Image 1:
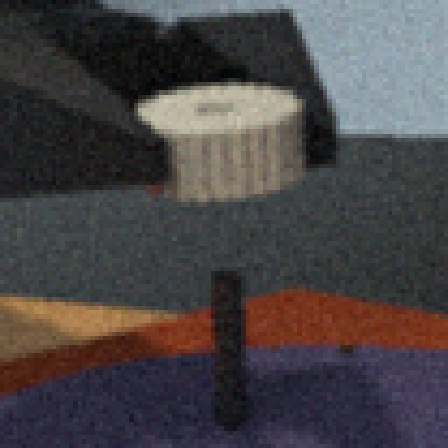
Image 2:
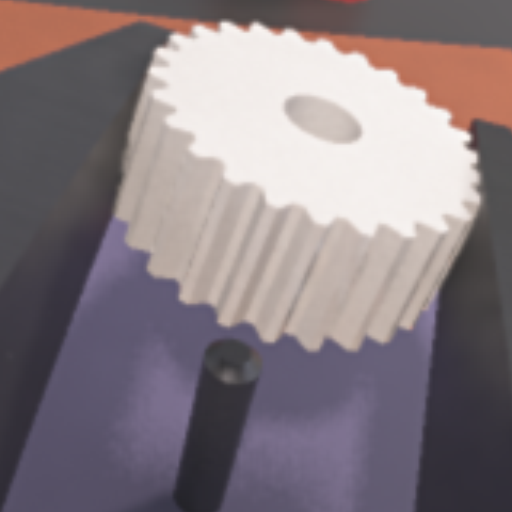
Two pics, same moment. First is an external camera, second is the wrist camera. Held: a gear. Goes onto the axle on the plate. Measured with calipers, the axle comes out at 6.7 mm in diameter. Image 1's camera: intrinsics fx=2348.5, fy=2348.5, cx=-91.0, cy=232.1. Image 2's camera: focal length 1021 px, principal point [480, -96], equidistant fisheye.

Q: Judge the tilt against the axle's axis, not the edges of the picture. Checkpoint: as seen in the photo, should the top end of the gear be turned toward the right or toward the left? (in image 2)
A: left
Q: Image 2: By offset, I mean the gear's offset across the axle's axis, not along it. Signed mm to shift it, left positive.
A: 0.8 mm
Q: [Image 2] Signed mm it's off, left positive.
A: -0.8 mm
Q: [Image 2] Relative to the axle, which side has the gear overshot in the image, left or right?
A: Right
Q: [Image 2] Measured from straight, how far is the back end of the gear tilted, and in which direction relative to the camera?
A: 6°, away from the camera
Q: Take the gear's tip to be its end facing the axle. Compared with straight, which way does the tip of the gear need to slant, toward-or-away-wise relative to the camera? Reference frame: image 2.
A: Away from the camera
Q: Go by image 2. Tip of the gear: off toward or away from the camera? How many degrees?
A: Toward, 6°
